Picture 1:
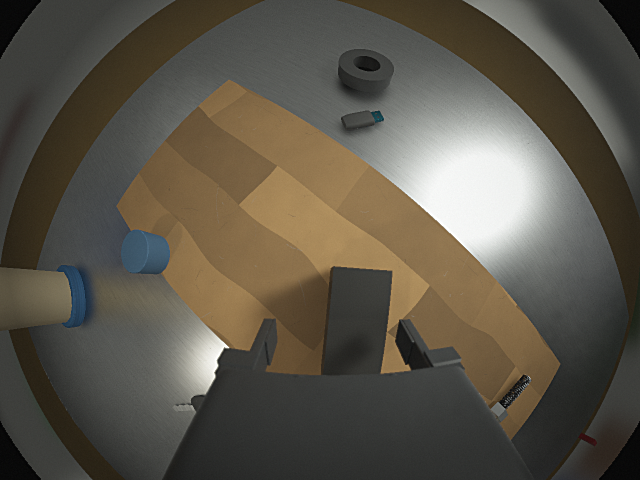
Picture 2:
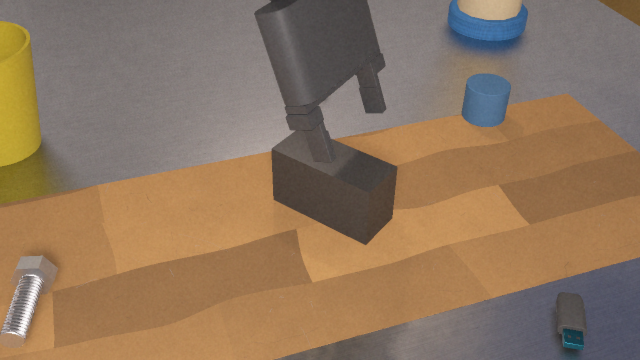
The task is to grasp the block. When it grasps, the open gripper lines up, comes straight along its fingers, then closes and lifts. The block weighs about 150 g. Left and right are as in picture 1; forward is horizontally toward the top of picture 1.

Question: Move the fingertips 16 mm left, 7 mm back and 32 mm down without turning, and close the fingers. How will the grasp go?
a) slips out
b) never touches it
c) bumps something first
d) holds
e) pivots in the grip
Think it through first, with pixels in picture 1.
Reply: Open fingertips: (263, 327) and (360, 330)
Their height above the table: 33 mm
Way in: a finger hits the block at (363, 356).
Answer: c

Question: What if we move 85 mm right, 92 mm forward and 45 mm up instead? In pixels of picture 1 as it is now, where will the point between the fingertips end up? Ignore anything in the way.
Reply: (500, 151)

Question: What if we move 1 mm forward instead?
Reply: (338, 330)

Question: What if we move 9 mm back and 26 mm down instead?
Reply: (335, 335)
